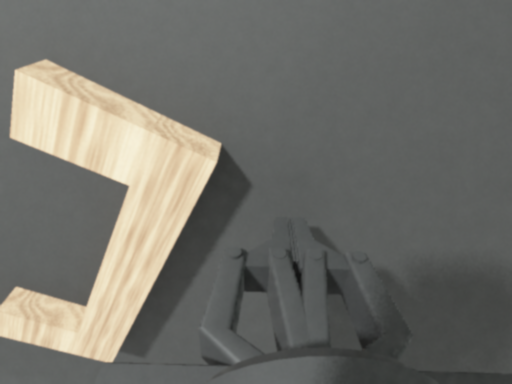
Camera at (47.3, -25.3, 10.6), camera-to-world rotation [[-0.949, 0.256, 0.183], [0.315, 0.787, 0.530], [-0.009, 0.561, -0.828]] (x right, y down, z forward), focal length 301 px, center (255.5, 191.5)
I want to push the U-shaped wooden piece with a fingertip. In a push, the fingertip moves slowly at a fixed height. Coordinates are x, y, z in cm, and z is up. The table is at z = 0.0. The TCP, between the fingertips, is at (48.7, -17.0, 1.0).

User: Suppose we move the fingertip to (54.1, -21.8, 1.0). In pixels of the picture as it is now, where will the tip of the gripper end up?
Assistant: (113, 169)

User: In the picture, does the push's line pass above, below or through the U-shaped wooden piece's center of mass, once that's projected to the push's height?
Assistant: Above it

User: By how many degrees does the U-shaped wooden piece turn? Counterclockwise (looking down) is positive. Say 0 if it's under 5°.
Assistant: 21

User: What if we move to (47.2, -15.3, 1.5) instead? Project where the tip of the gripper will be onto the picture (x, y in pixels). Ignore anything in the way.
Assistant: (333, 256)

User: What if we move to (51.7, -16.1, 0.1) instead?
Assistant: (232, 244)
